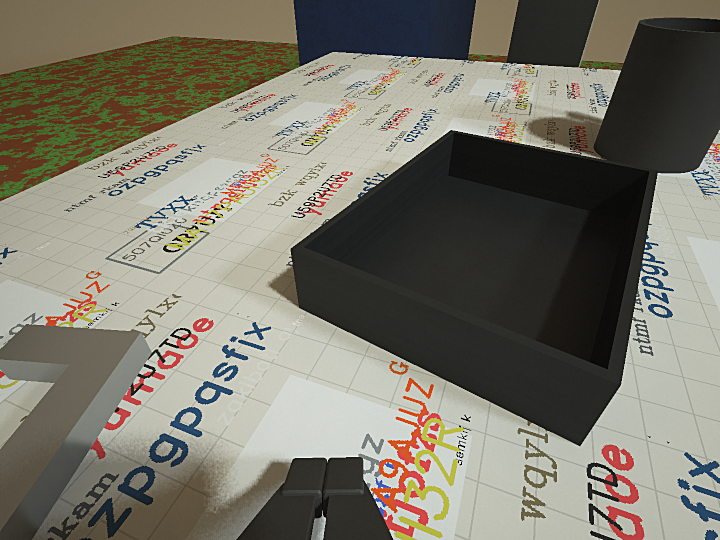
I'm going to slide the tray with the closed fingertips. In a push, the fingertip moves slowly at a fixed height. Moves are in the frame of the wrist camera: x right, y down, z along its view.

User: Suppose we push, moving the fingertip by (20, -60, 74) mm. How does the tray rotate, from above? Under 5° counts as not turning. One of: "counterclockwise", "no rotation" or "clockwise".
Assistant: clockwise

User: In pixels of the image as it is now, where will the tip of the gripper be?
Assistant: (382, 263)

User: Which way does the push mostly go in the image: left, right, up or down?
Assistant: up
